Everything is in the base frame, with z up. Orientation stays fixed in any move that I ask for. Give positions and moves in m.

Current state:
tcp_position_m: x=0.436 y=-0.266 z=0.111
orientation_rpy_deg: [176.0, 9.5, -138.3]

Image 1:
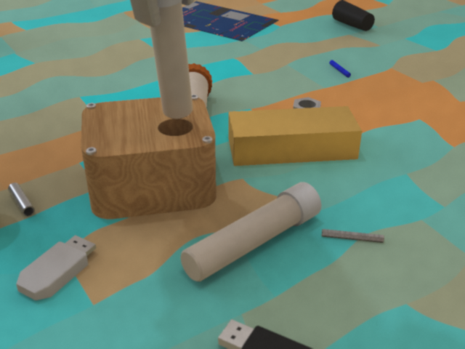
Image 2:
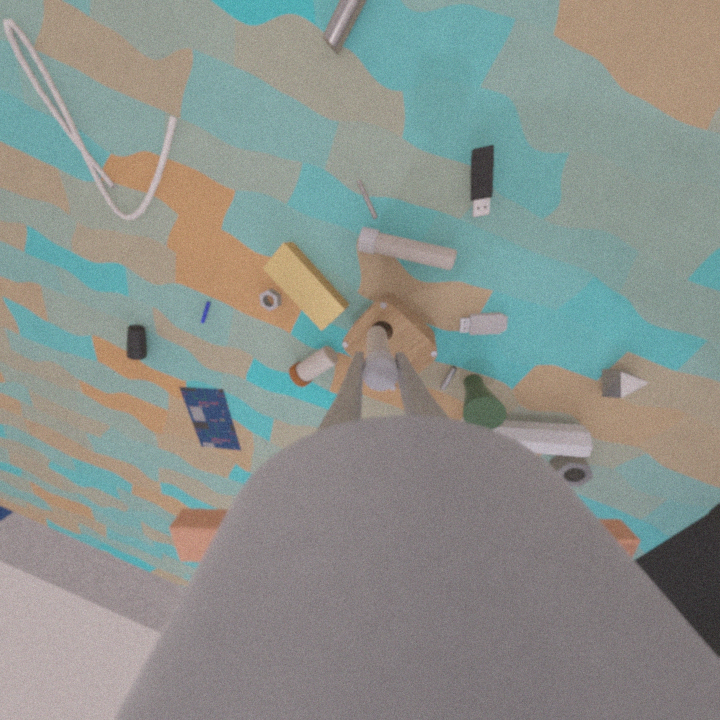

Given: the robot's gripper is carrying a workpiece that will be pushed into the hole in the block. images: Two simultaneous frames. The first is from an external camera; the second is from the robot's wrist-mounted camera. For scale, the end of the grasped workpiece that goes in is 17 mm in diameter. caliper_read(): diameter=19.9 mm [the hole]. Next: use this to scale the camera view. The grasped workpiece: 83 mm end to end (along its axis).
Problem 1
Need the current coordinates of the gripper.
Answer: x=0.436 y=-0.266 z=0.111
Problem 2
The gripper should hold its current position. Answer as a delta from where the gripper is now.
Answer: x=0.000 y=0.000 z=0.000
